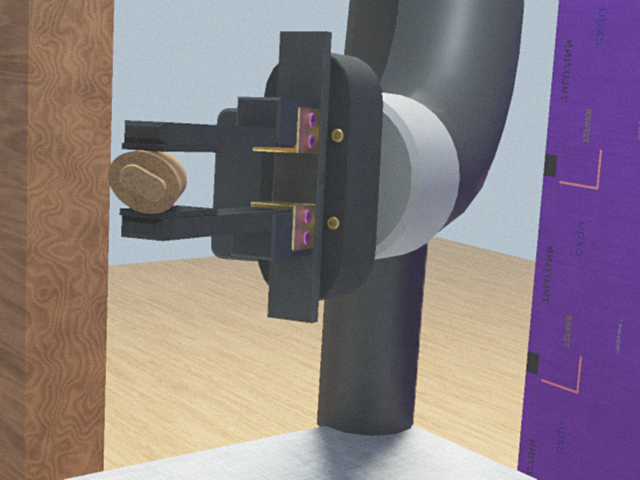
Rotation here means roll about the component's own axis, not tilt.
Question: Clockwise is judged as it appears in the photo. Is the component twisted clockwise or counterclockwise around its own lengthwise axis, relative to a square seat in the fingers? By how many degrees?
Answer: Clockwise, 28°
